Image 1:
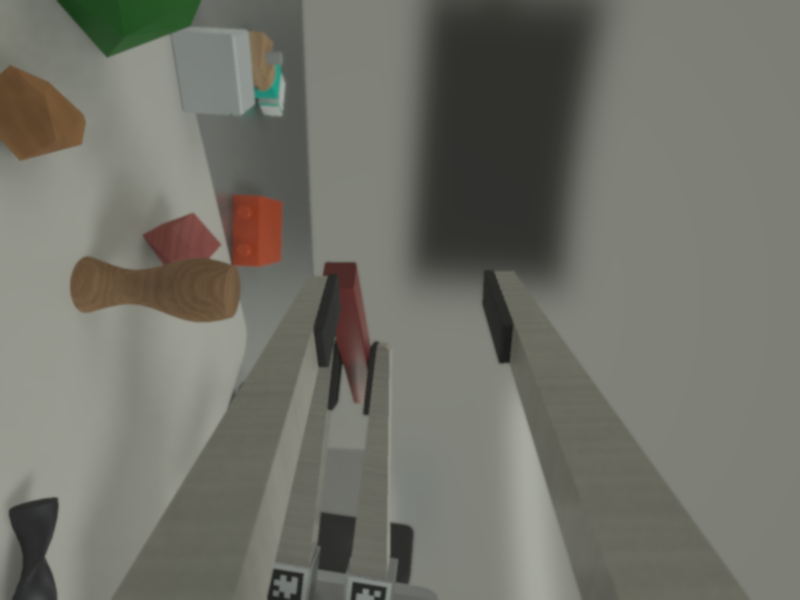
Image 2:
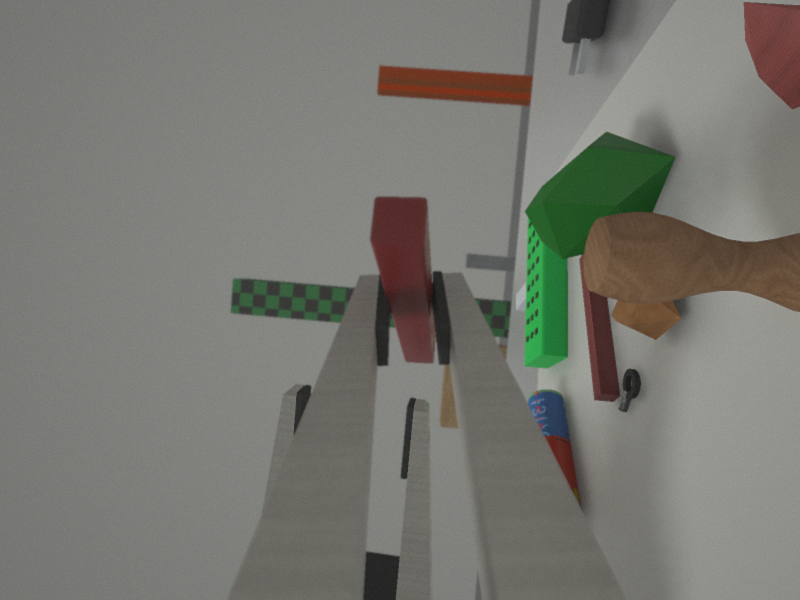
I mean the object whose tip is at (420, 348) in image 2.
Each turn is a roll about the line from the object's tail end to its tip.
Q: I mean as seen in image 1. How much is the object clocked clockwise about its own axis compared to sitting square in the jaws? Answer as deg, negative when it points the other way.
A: -6

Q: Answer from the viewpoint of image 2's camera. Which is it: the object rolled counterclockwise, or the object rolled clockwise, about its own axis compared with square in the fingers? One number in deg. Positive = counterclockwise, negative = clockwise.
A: -6

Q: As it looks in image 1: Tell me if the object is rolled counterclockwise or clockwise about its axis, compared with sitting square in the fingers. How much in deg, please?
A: 6° counterclockwise

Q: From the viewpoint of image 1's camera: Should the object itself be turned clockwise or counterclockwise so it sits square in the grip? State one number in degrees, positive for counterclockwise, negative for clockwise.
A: -6
